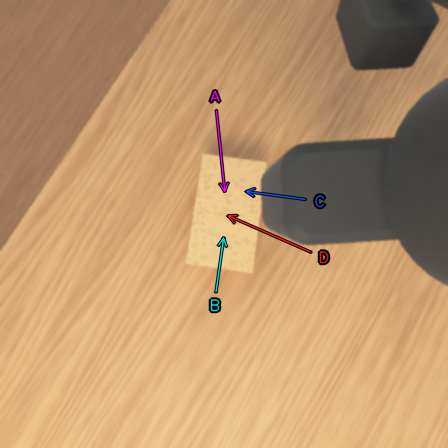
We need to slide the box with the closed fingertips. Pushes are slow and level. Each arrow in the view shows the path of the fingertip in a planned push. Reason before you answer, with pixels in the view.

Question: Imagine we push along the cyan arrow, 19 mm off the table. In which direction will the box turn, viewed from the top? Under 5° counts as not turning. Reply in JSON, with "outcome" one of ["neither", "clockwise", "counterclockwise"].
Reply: Center of mass: [227, 214]
Path: [216, 291] to [223, 238]
The line of the push goes through the center of mass.
That leaves almost no lever to turn it.
Answer: {"outcome": "neither"}
